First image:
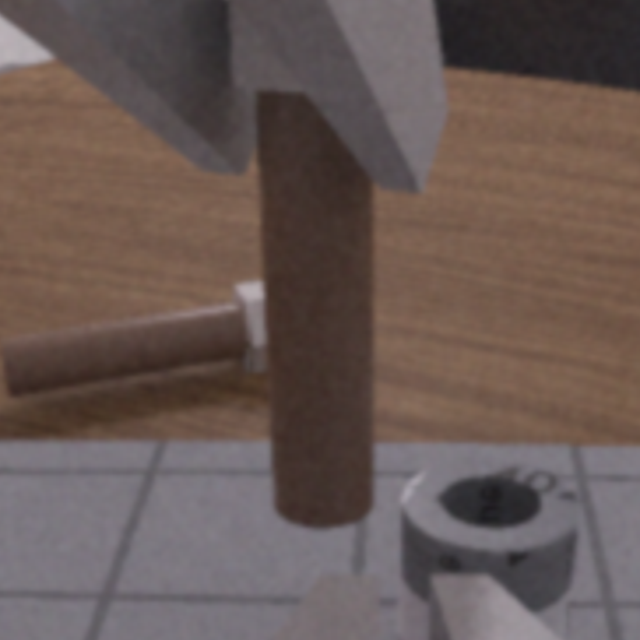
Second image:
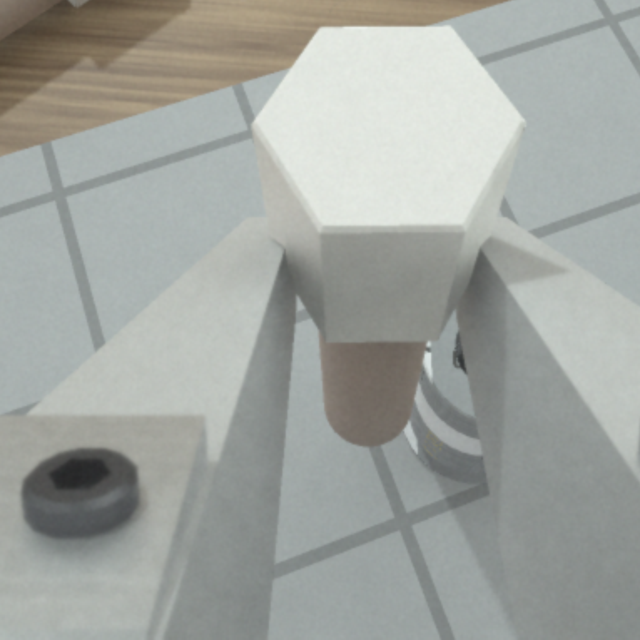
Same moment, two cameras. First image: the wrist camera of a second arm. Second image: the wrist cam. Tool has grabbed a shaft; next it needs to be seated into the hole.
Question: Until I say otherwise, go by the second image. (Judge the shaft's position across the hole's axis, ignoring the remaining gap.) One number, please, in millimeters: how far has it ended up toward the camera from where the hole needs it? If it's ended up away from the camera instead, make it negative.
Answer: +17.8 mm
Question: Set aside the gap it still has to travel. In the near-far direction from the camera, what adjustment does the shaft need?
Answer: Move it farther from the camera.
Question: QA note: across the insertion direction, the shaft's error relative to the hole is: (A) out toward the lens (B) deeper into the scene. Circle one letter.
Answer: A
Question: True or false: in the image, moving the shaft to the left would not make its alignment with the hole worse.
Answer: False
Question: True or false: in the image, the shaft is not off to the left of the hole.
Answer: False
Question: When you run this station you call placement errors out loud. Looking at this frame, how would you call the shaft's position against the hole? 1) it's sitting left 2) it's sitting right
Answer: 1
